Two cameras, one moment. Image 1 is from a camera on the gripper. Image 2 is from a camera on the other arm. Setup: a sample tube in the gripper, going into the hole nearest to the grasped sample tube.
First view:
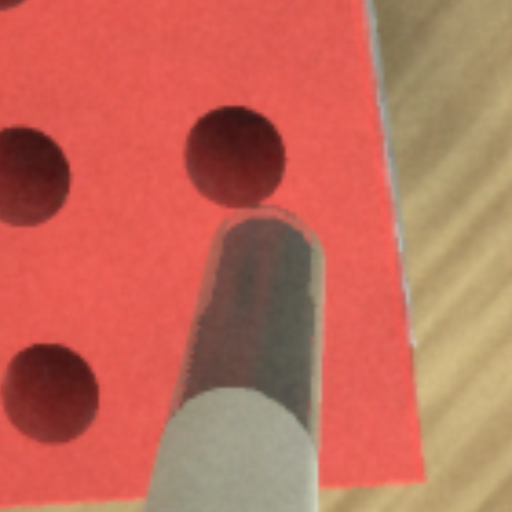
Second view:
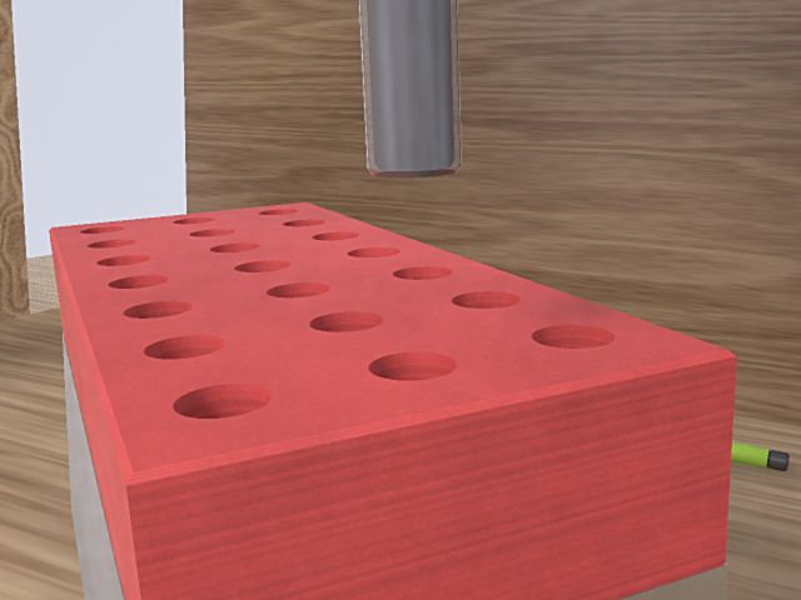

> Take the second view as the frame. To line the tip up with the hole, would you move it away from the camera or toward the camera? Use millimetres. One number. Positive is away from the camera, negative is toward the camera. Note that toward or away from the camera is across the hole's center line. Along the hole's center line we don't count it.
6
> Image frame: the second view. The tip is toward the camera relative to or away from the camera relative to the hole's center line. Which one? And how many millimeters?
toward, 6 mm
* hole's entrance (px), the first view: x=234, y=157
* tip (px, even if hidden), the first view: x=266, y=260
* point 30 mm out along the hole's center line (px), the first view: x=213, y=248
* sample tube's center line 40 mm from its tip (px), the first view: x=237, y=464
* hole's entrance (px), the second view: x=412, y=365
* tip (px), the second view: x=414, y=173
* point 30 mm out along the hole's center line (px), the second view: x=405, y=181
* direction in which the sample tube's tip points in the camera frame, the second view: [0.04, 0.97, 0.25]
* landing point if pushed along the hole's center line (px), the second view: x=422, y=378
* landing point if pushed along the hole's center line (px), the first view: x=280, y=161
